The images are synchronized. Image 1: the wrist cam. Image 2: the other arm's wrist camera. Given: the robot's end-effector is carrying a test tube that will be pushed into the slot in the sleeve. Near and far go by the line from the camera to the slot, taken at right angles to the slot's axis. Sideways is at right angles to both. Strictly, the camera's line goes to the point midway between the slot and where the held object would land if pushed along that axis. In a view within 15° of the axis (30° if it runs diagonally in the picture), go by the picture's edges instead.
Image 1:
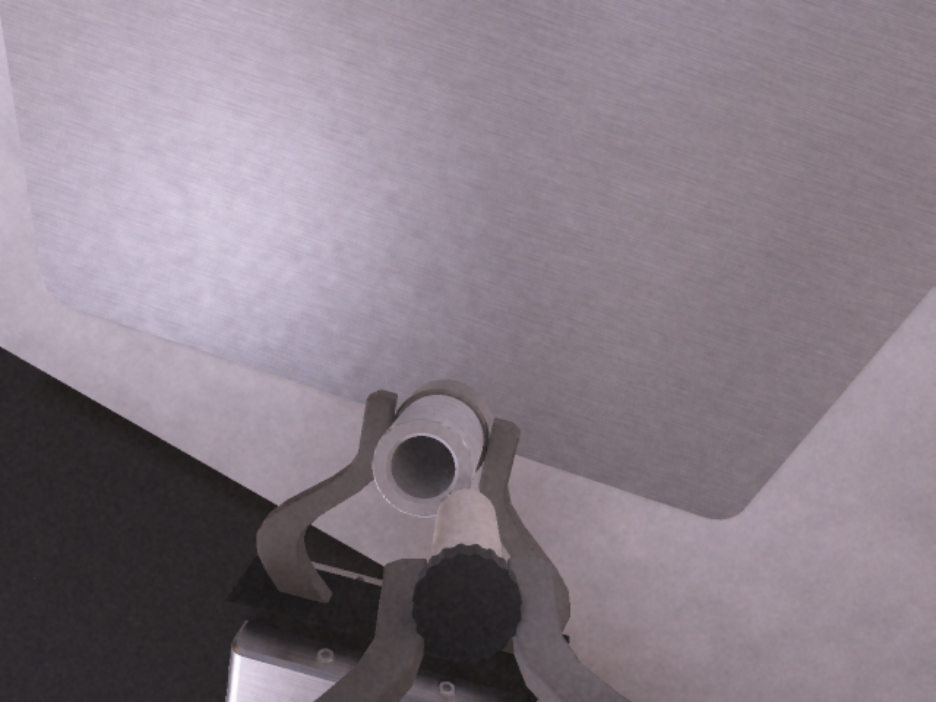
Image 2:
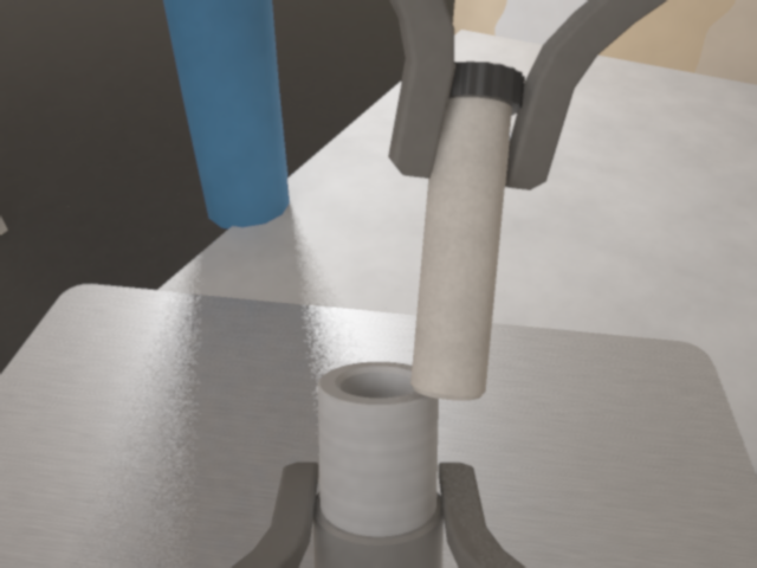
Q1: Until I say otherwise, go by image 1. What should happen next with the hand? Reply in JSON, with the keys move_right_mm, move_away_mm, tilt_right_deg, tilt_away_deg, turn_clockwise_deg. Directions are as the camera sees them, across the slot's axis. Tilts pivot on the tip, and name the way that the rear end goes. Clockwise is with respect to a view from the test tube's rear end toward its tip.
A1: {"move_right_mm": -13.4, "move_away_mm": -6.1, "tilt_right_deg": -3, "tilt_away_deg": 9, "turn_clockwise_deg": 0}
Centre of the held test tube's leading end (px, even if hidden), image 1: x=466, y=517
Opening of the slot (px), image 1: x=422, y=468
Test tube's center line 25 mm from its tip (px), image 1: x=466, y=549
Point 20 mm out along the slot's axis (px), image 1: x=404, y=499
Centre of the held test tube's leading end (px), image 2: x=447, y=391
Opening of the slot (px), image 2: x=378, y=381
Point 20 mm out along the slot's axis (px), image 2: x=378, y=278
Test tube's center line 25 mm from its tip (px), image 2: x=460, y=251
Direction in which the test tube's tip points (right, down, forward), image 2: [-0.08, 1.00, 0.06]
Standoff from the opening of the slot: 1.2 mm
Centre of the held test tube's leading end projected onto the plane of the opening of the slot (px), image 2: x=447, y=398
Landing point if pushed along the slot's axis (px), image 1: x=466, y=515

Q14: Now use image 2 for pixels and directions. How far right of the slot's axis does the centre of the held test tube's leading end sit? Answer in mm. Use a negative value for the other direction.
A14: +12.7

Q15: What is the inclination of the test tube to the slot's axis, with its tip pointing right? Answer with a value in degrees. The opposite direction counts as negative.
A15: -4

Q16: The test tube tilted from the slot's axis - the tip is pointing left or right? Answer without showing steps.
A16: Left
